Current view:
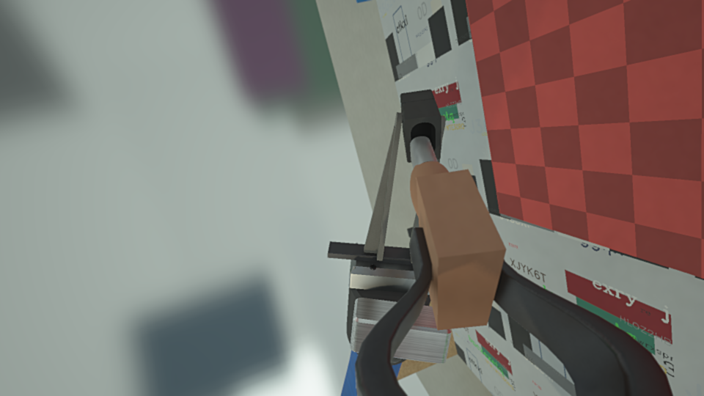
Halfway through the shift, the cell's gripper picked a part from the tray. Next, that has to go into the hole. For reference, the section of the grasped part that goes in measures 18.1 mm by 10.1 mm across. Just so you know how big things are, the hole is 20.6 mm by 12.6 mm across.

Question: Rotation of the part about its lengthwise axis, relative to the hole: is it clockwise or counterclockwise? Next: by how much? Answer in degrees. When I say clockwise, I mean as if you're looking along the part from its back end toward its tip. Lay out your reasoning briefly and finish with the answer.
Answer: Across its tip, its midline runs from (410, 152) to (429, 149)
Matched to the hole, that would run from (410, 151) to (429, 149)
So it's rolled about 1° counterclockwise
So: counterclockwise, 1 deg

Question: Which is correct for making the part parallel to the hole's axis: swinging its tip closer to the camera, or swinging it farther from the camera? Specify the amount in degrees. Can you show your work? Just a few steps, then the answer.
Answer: If it were straight, the part would be seen about 33° from end-on
It's seen about 37° from end-on
Its back end leans 37 - 33 = 4° farther from the camera, so its tip points closer to the camera
So: farther, 4 deg

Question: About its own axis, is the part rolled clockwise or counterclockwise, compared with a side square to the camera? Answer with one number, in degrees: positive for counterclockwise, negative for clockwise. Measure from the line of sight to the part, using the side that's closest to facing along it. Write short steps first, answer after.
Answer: Across its tip, its midline runs from (410, 152) to (429, 149)
Square to the camera, that would run from (411, 153) to (429, 147)
So it's rolled about 12° clockwise
So: -12

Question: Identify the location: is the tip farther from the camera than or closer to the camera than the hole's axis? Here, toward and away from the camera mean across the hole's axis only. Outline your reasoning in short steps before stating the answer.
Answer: Tip at (420, 150), hole at (423, 140)
Gap along the axis ≈ 3.6 mm
Pushed straight in, it lands at (419, 146)
Its miss has a component of 5.3 px farther from the camera
Scale that way ≈ 1.63 px/mm
Offset = 5.3 / 1.63 = 3.3 mm
So: farther

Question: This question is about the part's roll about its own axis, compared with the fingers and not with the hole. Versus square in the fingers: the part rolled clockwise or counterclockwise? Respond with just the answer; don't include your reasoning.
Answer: counterclockwise

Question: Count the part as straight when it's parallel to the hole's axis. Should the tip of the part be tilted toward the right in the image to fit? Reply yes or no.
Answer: yes

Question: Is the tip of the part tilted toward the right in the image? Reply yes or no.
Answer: no
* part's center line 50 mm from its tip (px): (442, 221)
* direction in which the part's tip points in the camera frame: [-0.02, -0.69, 0.73]
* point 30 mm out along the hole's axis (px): (431, 174)
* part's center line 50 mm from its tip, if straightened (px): (434, 217)
